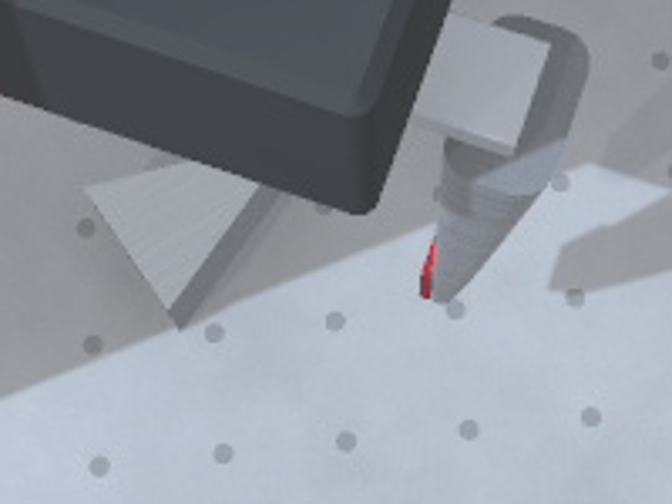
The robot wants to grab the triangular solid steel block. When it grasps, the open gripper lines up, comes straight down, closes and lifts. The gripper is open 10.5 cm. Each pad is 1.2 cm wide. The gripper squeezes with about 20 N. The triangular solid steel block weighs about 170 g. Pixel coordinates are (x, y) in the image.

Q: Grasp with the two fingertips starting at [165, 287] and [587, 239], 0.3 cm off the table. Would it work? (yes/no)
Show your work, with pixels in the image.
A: Way in: a finger hits the triangular solid steel block at [146, 279].
Answer: no
